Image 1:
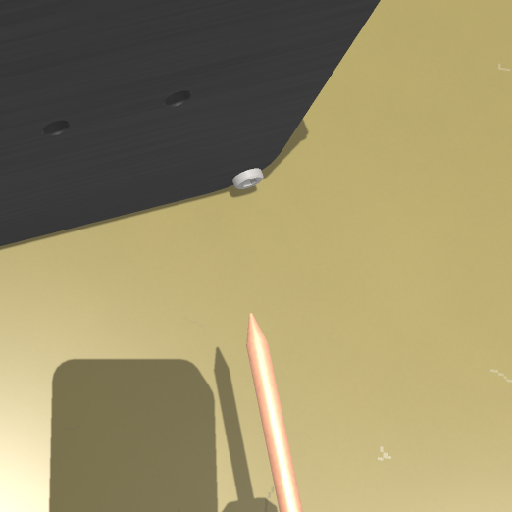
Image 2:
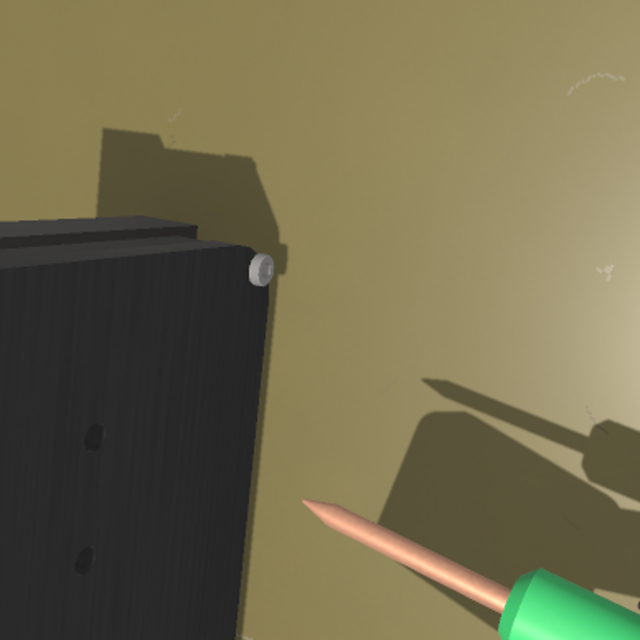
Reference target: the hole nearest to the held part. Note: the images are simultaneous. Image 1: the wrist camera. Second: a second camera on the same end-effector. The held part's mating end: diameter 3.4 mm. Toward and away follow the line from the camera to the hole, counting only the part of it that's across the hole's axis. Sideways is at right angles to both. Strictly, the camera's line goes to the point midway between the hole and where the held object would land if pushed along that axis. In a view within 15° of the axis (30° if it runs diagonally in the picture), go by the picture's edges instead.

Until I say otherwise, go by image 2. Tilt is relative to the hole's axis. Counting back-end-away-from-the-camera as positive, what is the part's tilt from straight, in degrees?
4 degrees
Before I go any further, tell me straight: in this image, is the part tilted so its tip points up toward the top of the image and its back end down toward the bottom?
Yes
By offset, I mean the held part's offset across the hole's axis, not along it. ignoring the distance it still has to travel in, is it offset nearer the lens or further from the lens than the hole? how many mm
further from the lens, 2.0 mm
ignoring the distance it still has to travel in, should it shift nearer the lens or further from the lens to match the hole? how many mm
nearer the lens, 2.0 mm
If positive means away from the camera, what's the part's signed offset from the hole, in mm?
+2.0 mm
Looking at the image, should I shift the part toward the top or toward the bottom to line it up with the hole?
Shift it toward the bottom of the image.
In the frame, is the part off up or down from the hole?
up
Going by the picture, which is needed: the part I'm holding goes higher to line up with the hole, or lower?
lower
